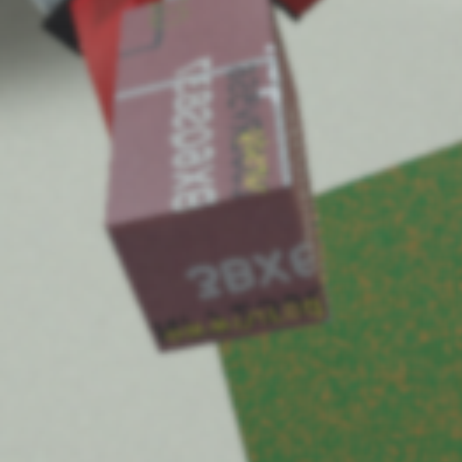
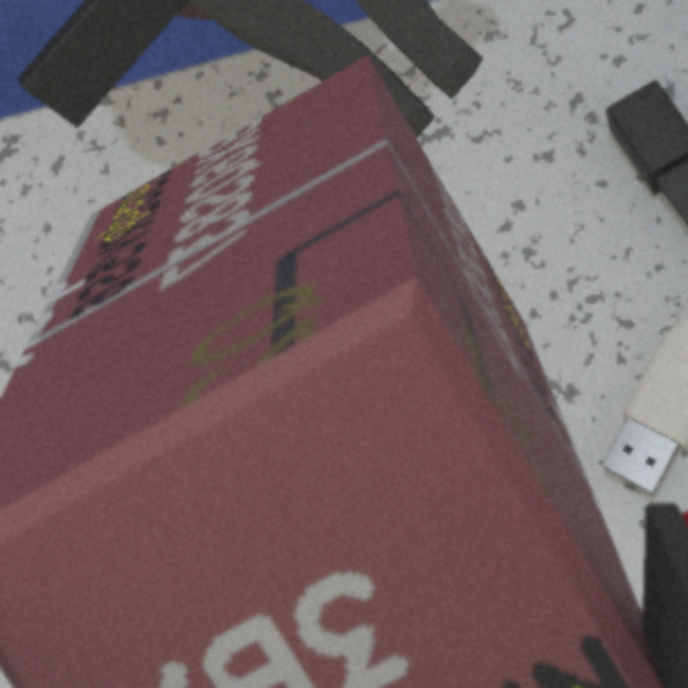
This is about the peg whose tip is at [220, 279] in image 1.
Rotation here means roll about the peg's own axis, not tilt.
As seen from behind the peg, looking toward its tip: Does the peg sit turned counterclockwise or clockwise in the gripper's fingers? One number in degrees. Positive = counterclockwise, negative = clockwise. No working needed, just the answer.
30.2
